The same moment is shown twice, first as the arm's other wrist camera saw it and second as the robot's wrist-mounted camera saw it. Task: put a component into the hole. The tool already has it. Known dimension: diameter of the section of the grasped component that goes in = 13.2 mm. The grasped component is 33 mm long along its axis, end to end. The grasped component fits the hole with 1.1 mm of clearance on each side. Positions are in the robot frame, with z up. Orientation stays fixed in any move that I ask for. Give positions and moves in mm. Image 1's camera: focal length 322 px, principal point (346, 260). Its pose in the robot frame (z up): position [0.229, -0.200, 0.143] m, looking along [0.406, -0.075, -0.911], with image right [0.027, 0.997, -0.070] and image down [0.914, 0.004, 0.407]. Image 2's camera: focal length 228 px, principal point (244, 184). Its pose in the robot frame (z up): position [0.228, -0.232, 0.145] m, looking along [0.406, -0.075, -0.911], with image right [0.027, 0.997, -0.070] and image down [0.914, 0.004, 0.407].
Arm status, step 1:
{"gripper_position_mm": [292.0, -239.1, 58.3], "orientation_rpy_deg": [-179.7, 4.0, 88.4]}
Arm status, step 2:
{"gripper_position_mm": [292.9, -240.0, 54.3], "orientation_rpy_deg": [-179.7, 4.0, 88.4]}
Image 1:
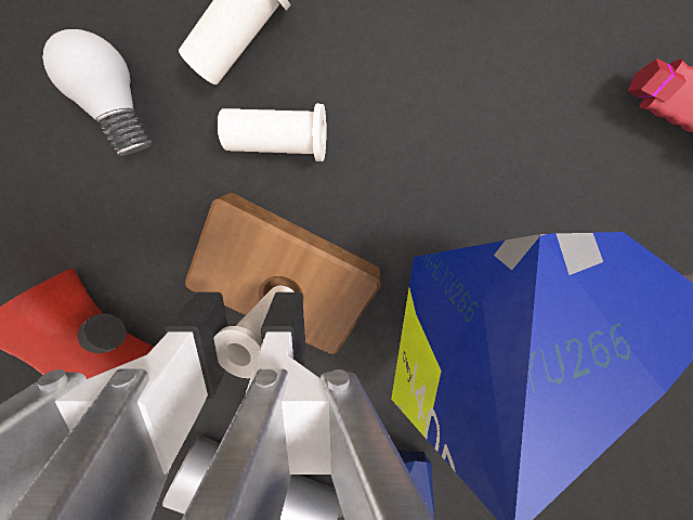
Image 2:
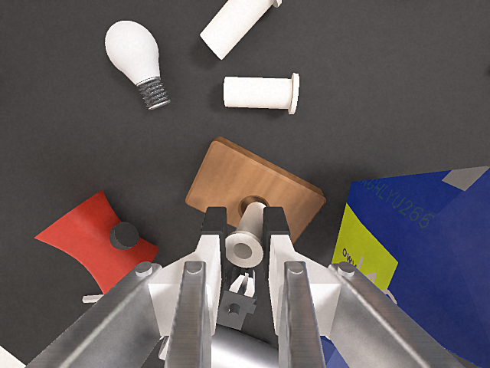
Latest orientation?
[-179.7, 4.0, 88.4]

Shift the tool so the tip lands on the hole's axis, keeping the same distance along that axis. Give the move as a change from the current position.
[0.3, -2.1, 0.0]

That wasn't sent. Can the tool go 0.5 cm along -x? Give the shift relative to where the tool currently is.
[-5.0, 0.0, 0.0]
